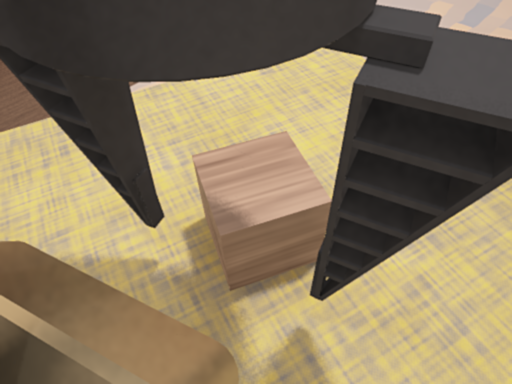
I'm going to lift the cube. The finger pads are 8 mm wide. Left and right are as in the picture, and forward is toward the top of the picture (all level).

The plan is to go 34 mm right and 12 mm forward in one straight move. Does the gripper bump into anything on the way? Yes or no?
Yes
